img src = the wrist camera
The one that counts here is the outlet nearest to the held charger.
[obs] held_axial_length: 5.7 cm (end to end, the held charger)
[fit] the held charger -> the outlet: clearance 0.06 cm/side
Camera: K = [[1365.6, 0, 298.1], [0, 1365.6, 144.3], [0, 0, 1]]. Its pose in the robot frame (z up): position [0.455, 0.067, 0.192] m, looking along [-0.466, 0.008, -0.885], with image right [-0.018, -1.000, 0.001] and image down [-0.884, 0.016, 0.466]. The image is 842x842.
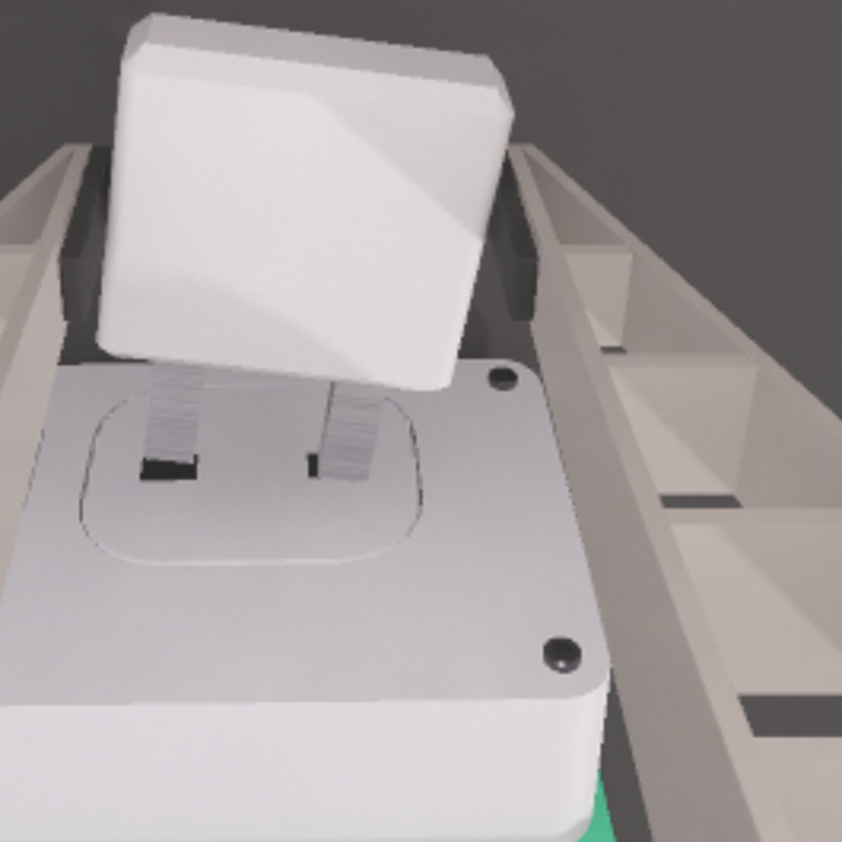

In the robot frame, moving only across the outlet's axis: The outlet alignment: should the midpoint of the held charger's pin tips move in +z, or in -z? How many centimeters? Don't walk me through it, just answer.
0.56 cm -z

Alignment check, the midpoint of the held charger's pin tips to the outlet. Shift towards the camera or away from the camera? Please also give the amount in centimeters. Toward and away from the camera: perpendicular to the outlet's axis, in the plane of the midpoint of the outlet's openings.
0.56 cm away

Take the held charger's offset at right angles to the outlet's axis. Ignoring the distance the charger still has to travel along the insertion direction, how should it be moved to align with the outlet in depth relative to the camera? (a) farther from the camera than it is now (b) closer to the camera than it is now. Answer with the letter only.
a

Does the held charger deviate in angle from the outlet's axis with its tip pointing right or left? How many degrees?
9° left

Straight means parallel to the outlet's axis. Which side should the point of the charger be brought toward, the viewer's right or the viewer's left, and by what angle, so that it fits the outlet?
The viewer's right, 9°

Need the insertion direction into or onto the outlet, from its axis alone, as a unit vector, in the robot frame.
[-1.00, 0.00, 0.00]

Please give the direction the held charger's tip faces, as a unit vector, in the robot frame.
[-0.99, 0.16, 0.01]

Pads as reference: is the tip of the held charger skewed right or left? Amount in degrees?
8° left

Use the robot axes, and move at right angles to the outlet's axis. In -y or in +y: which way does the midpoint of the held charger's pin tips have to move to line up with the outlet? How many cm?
0.08 cm +y
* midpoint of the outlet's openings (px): [252, 466]
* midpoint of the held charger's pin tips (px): [255, 462]
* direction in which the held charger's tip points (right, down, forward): [-0.14, 0.88, 0.46]
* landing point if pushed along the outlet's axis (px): [257, 495]
